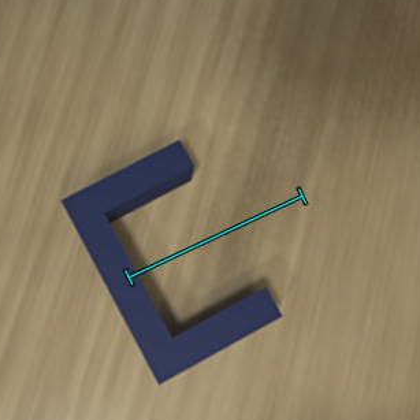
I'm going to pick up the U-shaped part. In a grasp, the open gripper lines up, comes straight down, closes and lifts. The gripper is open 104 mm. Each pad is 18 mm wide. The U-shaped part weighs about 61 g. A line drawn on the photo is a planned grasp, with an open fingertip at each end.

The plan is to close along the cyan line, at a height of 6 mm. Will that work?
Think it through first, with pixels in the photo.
Open fingertips: [128, 277] and [302, 196]
Way in: a finger hits the U-shaped part at [113, 262].
Answer: No.
